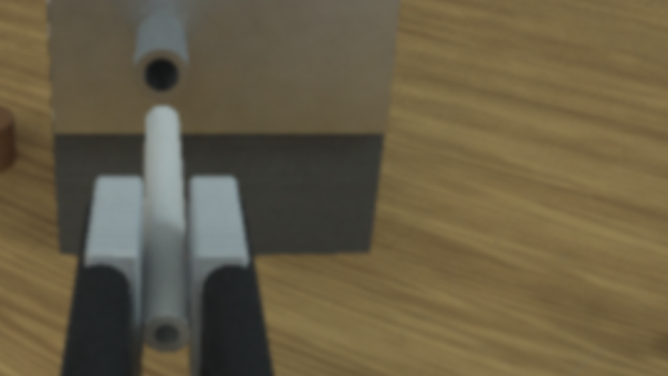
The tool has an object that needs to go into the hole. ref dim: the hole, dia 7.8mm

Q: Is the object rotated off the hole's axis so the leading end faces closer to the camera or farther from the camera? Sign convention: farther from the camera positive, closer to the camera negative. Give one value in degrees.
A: 0
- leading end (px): (162, 121)
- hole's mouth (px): (161, 75)
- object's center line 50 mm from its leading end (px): (165, 264)
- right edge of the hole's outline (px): (179, 75)
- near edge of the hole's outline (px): (161, 58)
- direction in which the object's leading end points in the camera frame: [-0.02, -0.38, 0.93]
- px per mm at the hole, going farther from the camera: 4.3
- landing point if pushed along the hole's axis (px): (161, 74)
